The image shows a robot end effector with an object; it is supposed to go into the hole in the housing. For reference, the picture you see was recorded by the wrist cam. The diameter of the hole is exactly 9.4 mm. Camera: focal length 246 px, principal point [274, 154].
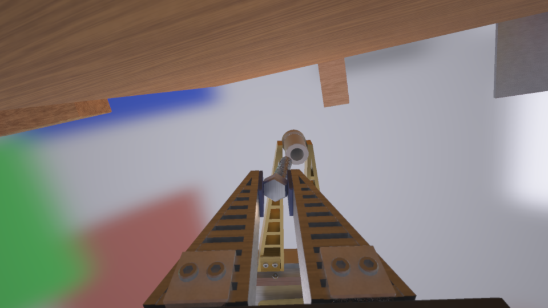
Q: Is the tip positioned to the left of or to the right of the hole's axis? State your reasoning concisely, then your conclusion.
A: Tip at [286, 161], hole at [297, 154]
Gap along the axis ≈ 12.0 mm
Pushed straight in, it lands at [285, 155]
Its miss has a component of 11.5 px to the left
Scale that way ≈ 1.45 px/mm
Offset = 11.5 / 1.45 = 7.9 mm
So: left
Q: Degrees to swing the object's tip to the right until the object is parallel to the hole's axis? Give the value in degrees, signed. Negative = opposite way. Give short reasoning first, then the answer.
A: Tip at [286, 161]
30 mm back along its center line: [277, 183]
If it were straight, that would be at [289, 183]
The difference has a component of 12.1 px to the left
At about 1.87 px/mm, that's 12.1 / 1.87 = 6.5 mm
Its back end leans asin(6.5 / 30) = 13° that way, so its tip points to the right
So: -13
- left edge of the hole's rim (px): [290, 155]
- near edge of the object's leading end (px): [285, 156]
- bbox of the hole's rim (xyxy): [290, 148, 303, 160]
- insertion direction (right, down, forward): [-0.01, -0.35, 0.93]
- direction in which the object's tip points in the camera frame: [0.21, -0.36, 0.91]
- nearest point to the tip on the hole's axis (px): [298, 161]
